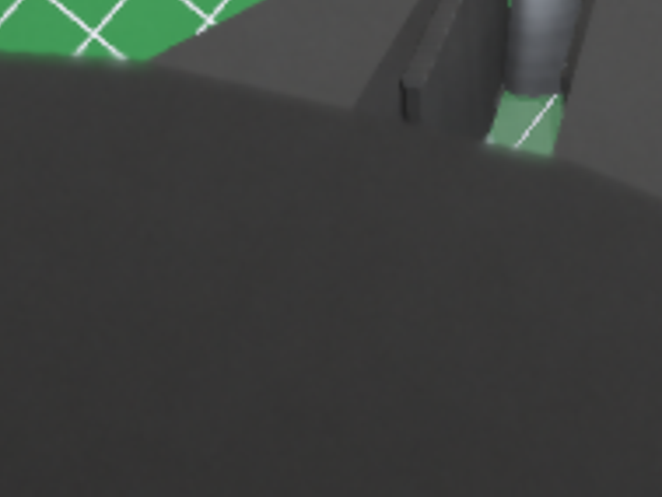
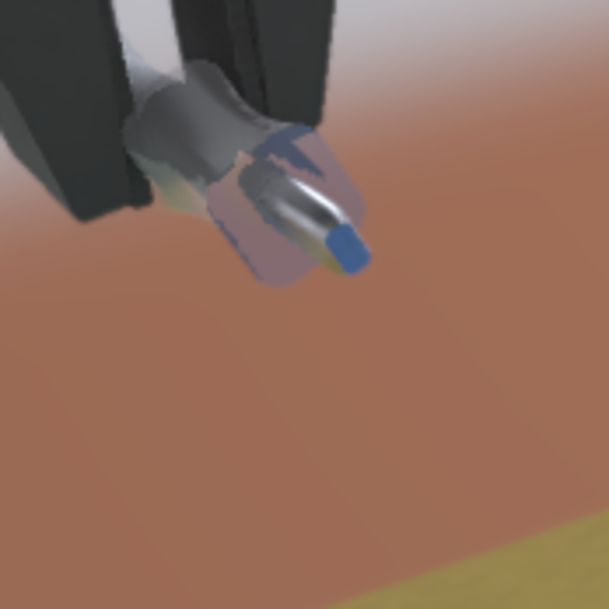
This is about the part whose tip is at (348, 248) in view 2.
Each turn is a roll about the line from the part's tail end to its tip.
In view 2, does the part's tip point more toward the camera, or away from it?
toward
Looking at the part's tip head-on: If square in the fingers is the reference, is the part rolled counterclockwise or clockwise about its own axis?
counterclockwise
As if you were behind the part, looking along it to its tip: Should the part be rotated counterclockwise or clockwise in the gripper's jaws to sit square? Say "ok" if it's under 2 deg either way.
counterclockwise
